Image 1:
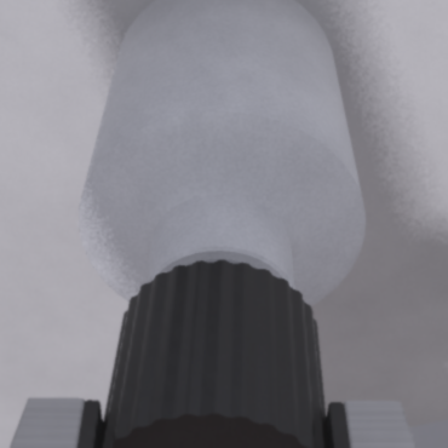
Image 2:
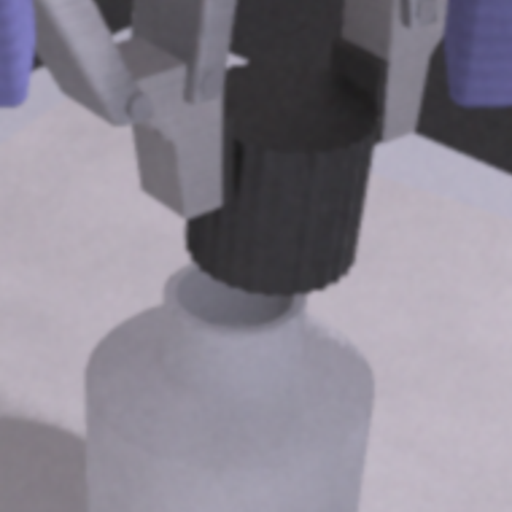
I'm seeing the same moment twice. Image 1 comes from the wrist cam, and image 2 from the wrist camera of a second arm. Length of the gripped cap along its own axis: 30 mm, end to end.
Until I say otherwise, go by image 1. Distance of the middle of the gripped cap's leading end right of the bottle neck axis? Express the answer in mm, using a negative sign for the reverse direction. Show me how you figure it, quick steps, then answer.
Leading end at (219, 334), bottle neck at (219, 304)
Gap along the axis ≈ 16.6 mm
Pushed straight on, it lands at (221, 267)
Its miss has a component of 0.6 px right
Scale that way ≈ 5.04 px/mm
Offset = 0.6 / 5.04 = 0.1 mm
=> 0.1
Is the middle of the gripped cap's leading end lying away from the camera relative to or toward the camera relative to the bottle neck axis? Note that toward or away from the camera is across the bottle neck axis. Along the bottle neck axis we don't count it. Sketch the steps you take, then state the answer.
Image 1: leading end at (219, 334), bottle neck at (219, 304)
Image 2: leading end at (270, 246), bottle neck at (234, 293)
Let g be the gap along the axis, d the offset away from image 1's camera, and s the offset to the right in image 1
s ≈ 0.1 mm
In image 1 it looks 5.1 mm out along the axis: 0.73 g + 0.68 d = 5.1
In image 2 it looks 6.5 mm across the axis (right is positive): -0.63 d - 0.77 s = 6.5
Solving: g = 16.7 mm, d = -10.4 mm
=> toward
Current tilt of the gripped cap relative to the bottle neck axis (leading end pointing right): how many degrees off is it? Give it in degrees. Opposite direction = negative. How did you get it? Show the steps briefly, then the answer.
Leading end at (219, 334)
20 mm back along its center line: (215, 432)
If it were straight, that would be at (217, 435)
The difference has a component of 2.2 px left
At about 6.43 px/mm, that's 2.2 / 6.43 = 0.3 mm
Its back end leans asin(0.3 / 20) = 1° that way, so its leading end points right
=> 1
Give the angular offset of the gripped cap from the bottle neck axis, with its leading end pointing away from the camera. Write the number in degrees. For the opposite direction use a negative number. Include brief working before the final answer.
Leading end at (219, 334)
20 mm back along its center line: (215, 432)
If it were straight, that would be at (217, 435)
The difference has a component of 3.5 px toward the camera
At about 3.93 px/mm, that's 3.5 / 3.93 = 0.9 mm
Its back end leans asin(0.9 / 20) = 3° that way, so its leading end points away from the camera
=> 3
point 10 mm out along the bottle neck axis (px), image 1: (218, 344)
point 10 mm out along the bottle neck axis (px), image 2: (237, 251)
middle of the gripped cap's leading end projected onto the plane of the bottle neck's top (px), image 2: (264, 316)
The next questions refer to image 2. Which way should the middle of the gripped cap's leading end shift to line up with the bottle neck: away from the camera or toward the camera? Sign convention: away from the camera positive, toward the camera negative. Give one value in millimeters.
8.1
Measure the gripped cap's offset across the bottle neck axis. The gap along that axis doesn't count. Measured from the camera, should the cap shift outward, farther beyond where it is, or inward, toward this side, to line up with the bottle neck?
Outward
